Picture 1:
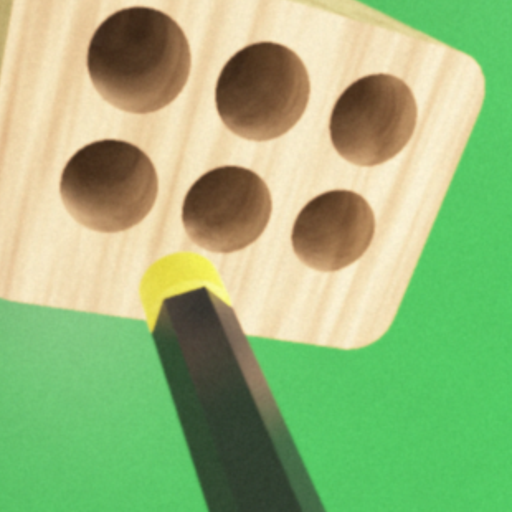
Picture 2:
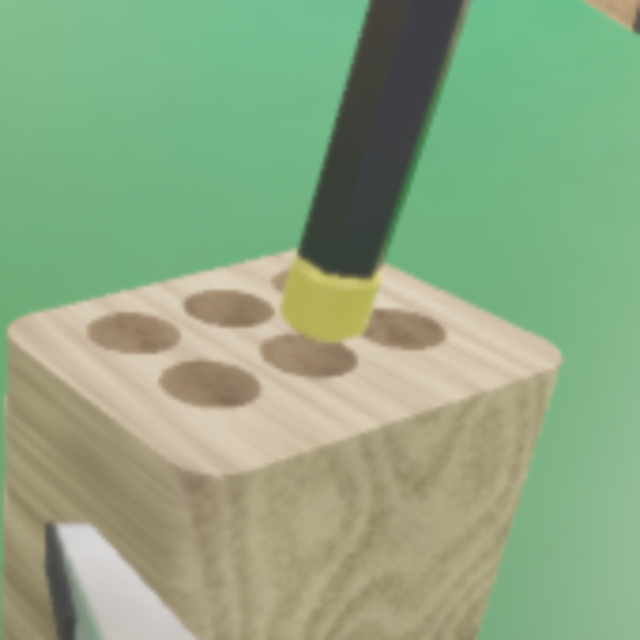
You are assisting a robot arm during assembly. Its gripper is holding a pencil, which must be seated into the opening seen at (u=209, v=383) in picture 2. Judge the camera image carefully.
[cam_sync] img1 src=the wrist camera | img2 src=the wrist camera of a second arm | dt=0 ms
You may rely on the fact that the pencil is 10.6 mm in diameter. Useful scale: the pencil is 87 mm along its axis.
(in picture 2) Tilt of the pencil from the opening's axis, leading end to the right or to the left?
left
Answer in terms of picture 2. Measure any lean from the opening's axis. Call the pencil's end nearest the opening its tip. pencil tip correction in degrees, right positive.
6
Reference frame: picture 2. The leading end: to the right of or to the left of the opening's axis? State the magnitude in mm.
12 mm right
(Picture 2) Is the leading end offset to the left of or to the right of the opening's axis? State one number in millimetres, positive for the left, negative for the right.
-12
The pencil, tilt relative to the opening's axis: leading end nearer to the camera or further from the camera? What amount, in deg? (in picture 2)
3 degrees further
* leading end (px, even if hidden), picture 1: [177, 282]
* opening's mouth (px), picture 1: [109, 187]
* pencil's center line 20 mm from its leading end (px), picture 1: [214, 377]
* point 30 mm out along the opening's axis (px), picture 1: [148, 288]
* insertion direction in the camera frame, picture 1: [-0.26, -0.50, 0.82]
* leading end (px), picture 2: [320, 323]
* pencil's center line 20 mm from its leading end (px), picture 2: [368, 169]
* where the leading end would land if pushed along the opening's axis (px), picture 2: [308, 392]
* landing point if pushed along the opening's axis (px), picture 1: [164, 252]
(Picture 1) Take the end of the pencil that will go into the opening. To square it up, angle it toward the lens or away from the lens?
Away from the lens
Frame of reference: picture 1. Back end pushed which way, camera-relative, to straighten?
Toward the camera.
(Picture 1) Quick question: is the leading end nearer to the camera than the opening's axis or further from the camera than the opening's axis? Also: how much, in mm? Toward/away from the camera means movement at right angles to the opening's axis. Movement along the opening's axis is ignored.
12 mm further
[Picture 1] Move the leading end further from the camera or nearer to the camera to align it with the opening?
nearer
